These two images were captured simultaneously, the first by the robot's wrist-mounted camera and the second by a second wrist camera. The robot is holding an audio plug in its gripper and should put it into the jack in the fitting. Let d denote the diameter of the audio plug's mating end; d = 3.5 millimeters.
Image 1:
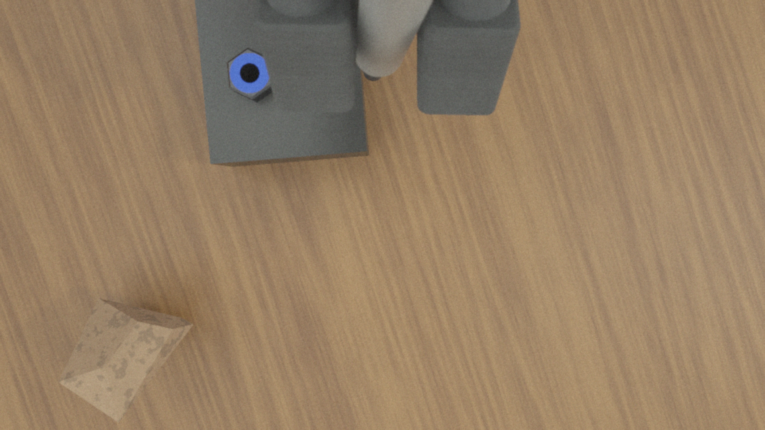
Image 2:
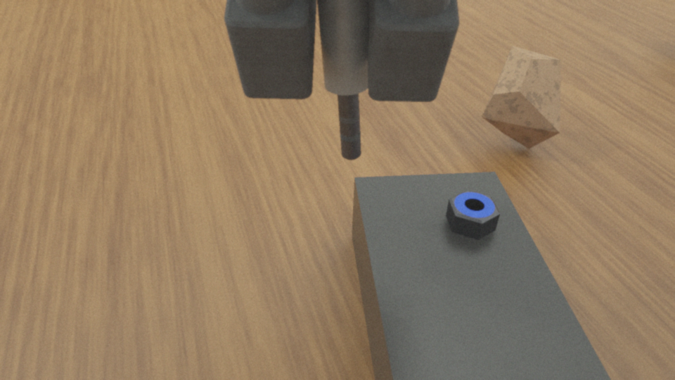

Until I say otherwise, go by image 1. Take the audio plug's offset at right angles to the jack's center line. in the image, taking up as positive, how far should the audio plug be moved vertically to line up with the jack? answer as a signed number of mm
+1.6 mm
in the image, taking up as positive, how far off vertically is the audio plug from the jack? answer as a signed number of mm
-1.6 mm
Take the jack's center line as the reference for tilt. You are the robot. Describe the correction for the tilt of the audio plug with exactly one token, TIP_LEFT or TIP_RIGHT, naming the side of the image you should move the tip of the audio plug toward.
TIP_RIGHT
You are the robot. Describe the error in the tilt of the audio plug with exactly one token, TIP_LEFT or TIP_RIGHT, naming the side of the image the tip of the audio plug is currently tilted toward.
TIP_LEFT
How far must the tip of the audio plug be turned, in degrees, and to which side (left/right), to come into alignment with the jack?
5 degrees, right
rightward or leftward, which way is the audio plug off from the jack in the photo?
rightward
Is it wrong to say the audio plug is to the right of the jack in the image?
No
